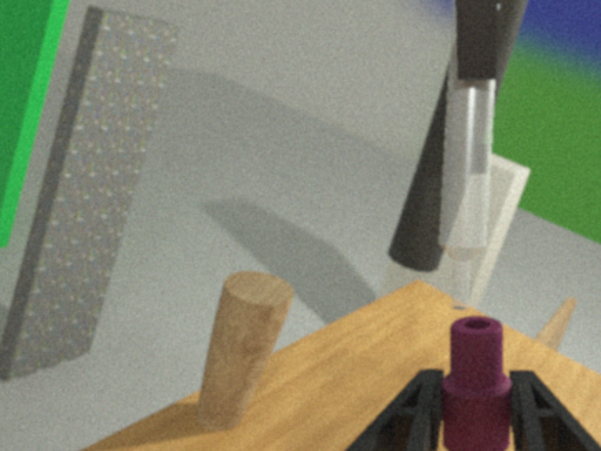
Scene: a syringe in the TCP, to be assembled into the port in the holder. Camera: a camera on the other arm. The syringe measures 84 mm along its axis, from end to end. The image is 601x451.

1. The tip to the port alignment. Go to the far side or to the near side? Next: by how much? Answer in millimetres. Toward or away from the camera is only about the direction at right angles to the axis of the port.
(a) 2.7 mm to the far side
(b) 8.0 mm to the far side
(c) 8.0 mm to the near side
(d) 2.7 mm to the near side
d
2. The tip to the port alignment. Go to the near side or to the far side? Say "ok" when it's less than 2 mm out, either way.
Near side
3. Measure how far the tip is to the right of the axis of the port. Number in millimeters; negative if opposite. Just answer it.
-3.4
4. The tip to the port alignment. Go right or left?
Right
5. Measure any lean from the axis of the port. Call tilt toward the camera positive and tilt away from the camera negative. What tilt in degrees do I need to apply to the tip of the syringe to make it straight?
-7.1°
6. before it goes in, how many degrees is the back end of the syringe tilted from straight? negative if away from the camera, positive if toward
-7.1°
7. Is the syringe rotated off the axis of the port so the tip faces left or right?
Left
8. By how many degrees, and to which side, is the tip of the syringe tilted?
2.8° to the left
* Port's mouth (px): [476, 324]
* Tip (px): [459, 308]
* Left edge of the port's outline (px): [463, 324]
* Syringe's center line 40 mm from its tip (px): [470, 108]
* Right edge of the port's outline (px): [490, 324]
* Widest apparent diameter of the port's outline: 27 px
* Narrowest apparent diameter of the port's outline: 10 px
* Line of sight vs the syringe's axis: 78.3 degrees
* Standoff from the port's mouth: 2.3 mm
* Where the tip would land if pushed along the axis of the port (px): [459, 319]
